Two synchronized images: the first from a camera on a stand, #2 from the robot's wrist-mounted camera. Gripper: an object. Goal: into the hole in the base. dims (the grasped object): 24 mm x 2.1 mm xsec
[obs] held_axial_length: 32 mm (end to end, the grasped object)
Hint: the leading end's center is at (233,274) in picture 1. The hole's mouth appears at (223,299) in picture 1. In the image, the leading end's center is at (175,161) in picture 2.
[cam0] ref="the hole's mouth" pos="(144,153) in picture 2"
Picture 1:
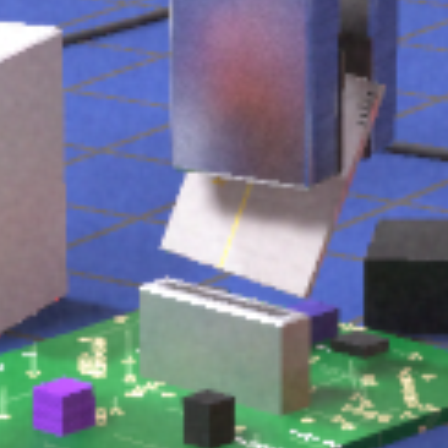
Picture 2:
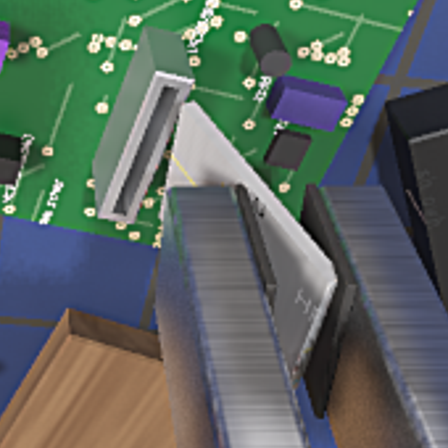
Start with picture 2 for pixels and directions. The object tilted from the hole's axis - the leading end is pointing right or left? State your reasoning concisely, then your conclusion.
Leading end at (175,161)
30 mm back along its center line: (302,327)
If it were straight, that would be at (211,316)
The difference has a component of 90.4 px right
At about 8.36 px/mm, that's 90.4 / 8.36 = 10.8 mm
Its tail end leans asin(10.8 / 30) = 21° that way, so its leading end points left
Final answer: left
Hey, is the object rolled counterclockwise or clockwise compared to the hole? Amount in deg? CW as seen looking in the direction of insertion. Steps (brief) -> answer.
Across its leading end, its midline runs from (169,163) to (181,159)
Matched to the hole, that would run from (169,161) to (180,160)
So it's rolled about 15° counterclockwise
Final answer: counterclockwise, 15°
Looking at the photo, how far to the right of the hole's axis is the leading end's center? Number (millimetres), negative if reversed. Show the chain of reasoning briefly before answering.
Leading end at (175,161), hole at (144,153)
Gap along the axis ≈ 2.5 mm
Pushed straight in, it lands at (172,150)
Its miss has a component of 28.3 px right
Scale that way ≈ 6.75 px/mm
Offset = 28.3 / 6.75 = 4.2 mm
Final answer: 4.2
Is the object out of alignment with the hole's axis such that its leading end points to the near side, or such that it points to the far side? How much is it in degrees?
near side, 16°
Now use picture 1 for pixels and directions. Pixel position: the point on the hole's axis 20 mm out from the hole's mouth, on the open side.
(222,163)
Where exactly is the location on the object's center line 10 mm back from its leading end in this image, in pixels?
(257,208)
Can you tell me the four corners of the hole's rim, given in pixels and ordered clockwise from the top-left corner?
(155,285), (167,281), (292,313), (280,317)
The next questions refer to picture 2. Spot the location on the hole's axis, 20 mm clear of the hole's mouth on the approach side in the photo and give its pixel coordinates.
(162,246)
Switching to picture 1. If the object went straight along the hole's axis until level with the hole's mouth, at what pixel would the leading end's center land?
(233,291)
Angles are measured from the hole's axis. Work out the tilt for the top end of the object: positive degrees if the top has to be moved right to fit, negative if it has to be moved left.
-20°
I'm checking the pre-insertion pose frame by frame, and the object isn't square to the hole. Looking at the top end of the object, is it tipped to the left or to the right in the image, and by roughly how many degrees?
To the right, about 20°
